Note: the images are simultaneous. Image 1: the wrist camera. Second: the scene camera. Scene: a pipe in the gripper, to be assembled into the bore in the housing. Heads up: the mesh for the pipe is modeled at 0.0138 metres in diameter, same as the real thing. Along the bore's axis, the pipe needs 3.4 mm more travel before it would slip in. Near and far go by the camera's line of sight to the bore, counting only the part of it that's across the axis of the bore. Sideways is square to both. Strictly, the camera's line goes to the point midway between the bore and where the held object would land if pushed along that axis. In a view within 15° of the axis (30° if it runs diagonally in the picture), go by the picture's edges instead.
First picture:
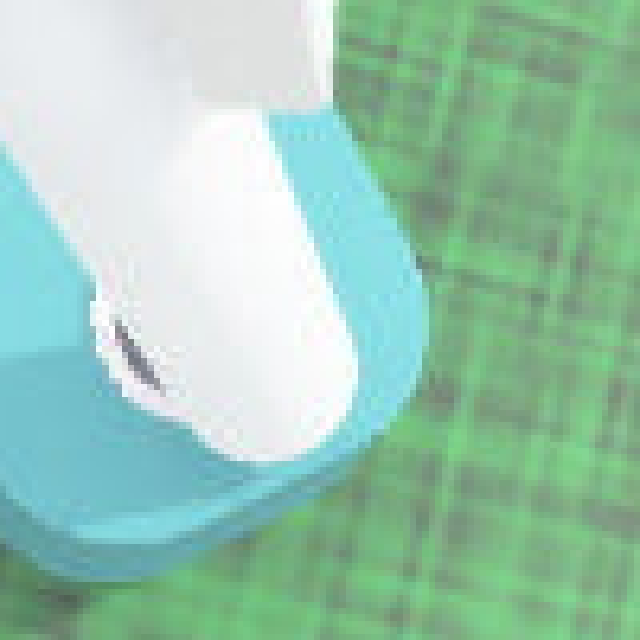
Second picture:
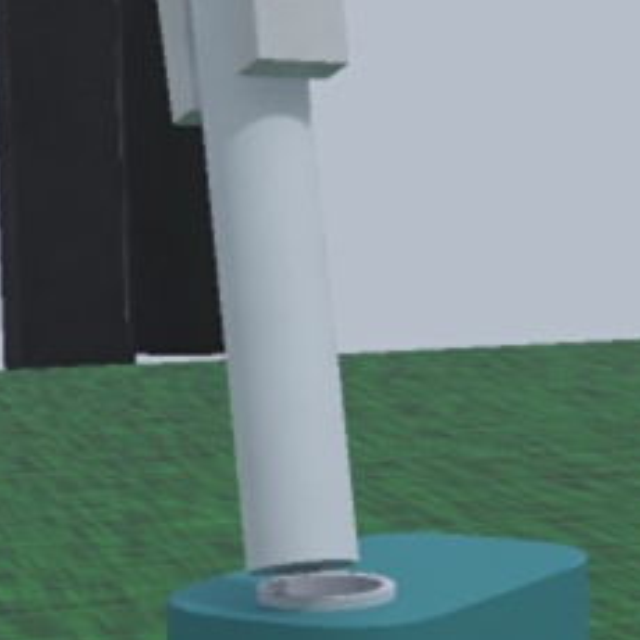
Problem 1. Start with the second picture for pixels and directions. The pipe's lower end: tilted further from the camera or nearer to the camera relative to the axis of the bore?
nearer
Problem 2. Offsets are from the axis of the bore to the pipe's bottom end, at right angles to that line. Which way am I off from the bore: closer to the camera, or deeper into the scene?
Closer to the camera.
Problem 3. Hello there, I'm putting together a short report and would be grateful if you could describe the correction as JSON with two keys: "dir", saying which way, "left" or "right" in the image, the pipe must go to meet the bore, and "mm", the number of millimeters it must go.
{"dir": "right", "mm": 3}
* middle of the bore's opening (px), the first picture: [205, 313]
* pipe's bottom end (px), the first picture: [265, 374]
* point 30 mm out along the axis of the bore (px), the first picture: [256, 192]
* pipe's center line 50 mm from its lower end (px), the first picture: [120, 97]
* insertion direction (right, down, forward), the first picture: [-0.30, 0.20, 0.93]
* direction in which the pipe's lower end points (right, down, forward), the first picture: [0.00, 0.27, 0.96]
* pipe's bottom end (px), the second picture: [303, 568]
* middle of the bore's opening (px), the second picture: [325, 585]
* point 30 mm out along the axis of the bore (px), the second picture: [320, 346]
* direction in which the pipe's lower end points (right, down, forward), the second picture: [0.10, 0.98, -0.14]
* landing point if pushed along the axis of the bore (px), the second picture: [303, 595]
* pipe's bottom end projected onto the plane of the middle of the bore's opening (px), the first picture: [259, 385]
